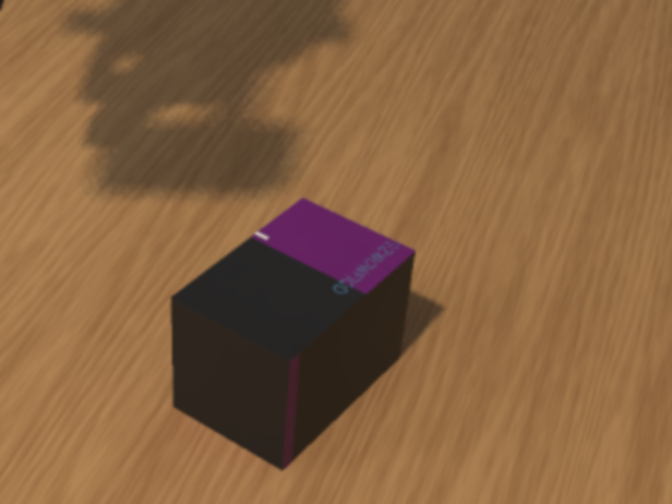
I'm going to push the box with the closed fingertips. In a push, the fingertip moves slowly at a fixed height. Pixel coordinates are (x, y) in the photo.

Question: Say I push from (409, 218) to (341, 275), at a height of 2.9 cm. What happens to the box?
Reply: It slides along with almost no turn.
